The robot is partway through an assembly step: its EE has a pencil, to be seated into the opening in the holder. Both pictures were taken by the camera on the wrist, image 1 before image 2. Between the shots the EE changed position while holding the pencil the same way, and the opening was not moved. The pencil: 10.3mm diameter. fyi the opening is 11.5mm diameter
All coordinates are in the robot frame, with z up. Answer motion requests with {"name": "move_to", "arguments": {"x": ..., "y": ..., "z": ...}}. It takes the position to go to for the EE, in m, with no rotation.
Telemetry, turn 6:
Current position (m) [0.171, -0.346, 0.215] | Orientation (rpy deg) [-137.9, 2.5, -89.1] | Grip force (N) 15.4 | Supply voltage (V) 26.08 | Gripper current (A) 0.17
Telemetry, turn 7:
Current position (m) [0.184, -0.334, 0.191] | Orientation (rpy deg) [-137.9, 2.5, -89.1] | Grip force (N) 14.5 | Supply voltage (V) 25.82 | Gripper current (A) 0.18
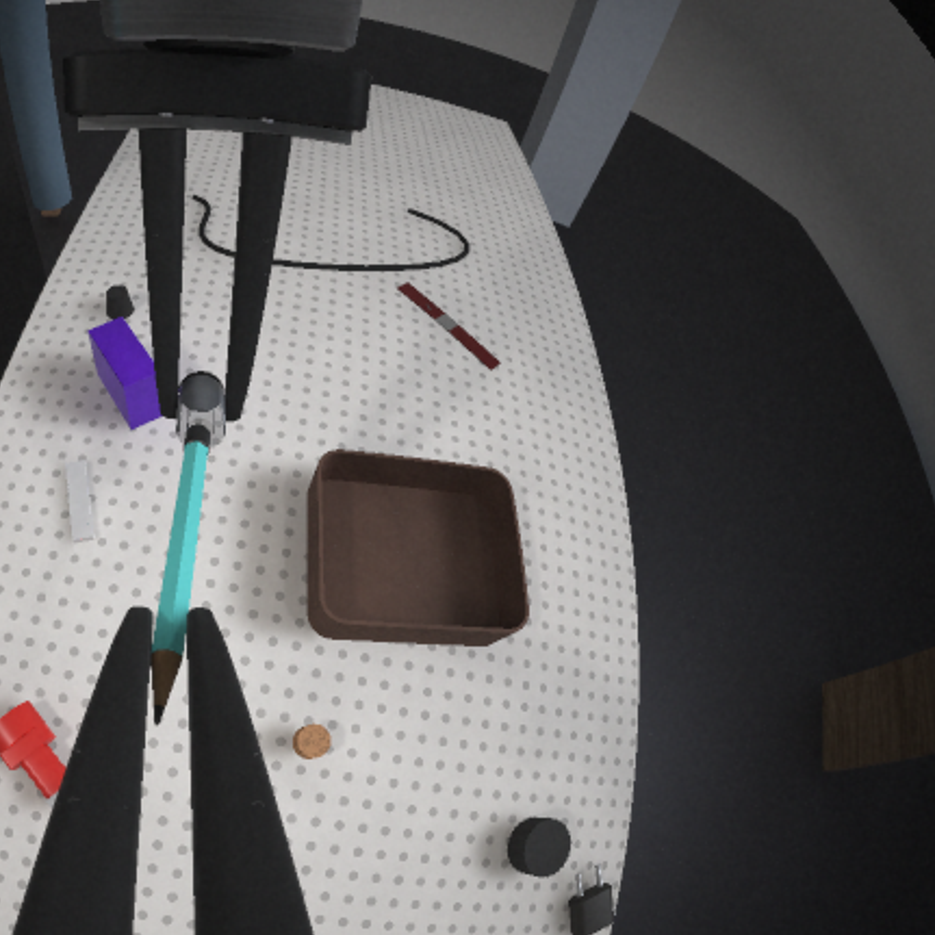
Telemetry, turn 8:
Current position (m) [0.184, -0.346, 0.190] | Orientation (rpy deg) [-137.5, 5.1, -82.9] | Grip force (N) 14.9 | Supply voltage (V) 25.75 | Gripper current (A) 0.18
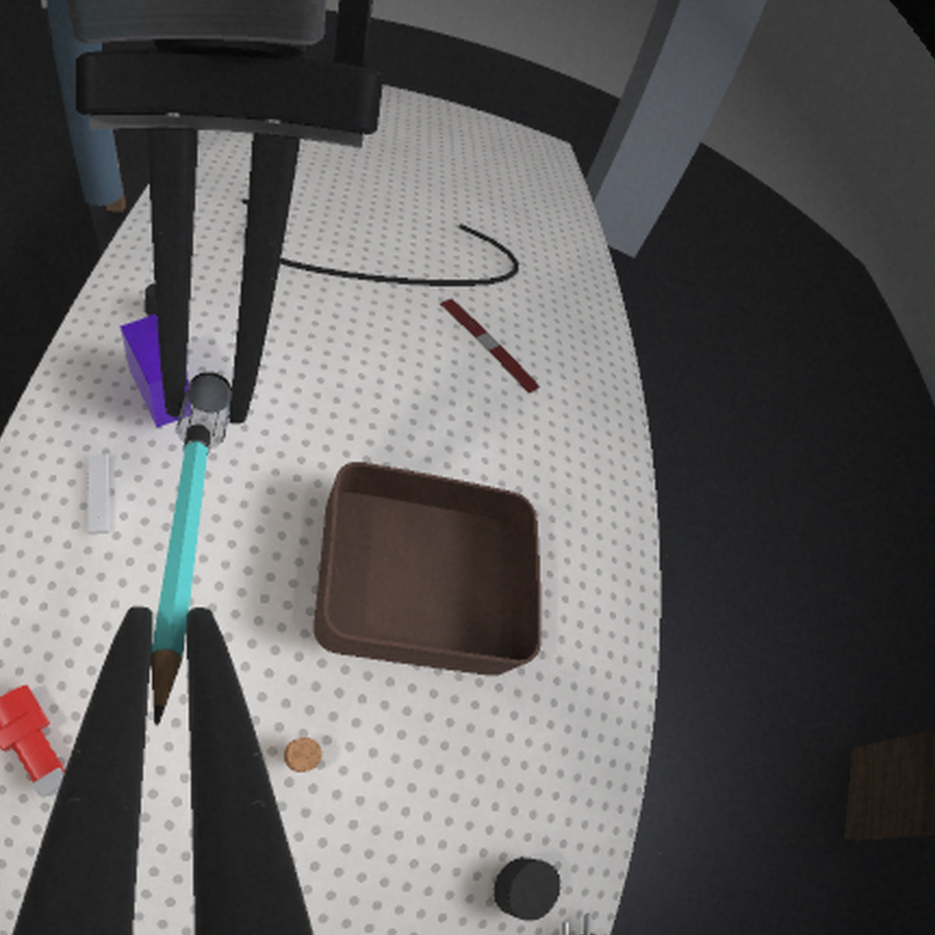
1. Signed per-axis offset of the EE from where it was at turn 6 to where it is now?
[0.013, 0.000, -0.025]

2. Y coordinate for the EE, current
-0.346

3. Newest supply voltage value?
25.75 V

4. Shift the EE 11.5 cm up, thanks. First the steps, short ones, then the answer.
Now at [0.184, -0.346, 0.190]
Move by [0.000, 0.000, 0.115]
x: 0.184 + 0.000 = 0.184
y: -0.346 + 0.000 = -0.346
z: 0.190 + 0.115 = 0.305
Answer: {"name": "move_to", "arguments": {"x": 0.184, "y": -0.346, "z": 0.305}}
